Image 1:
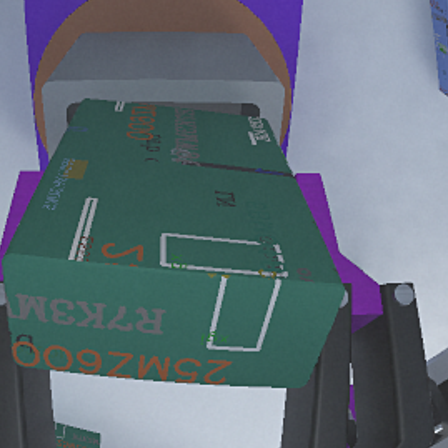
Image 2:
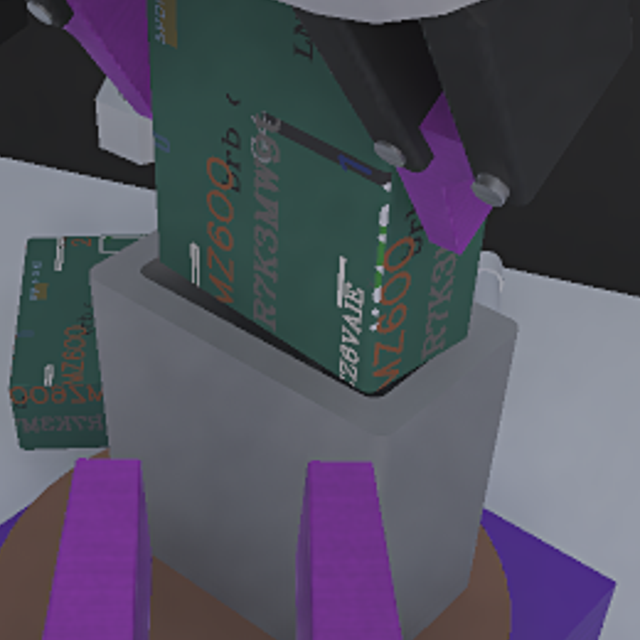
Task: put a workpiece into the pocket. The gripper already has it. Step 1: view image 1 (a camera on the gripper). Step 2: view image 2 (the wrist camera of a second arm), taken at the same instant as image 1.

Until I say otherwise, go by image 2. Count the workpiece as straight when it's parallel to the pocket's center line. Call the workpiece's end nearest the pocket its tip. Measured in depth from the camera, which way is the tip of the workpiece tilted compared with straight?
Toward the camera

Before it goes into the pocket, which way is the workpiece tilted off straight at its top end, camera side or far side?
Far side

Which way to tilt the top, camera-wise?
Toward the camera.

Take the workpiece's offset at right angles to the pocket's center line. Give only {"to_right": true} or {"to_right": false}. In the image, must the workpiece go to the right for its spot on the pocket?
{"to_right": false}

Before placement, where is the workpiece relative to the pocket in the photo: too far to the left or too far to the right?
It's too far to the right.

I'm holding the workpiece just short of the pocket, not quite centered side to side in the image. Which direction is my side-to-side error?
Rightward.

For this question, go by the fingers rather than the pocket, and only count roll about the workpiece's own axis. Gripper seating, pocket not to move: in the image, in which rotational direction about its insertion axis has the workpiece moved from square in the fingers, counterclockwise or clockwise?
Clockwise

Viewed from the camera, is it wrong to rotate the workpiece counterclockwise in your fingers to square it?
No

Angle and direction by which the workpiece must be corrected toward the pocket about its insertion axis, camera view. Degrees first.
6° counterclockwise

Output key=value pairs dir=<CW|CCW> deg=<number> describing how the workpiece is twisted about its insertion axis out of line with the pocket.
dir=CW deg=6

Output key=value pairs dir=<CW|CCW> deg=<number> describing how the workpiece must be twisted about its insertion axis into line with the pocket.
dir=CCW deg=6

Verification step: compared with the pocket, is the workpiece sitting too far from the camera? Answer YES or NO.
NO

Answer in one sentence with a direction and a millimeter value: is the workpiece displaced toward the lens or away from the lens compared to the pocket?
It is displaced 1.6 mm toward the lens.
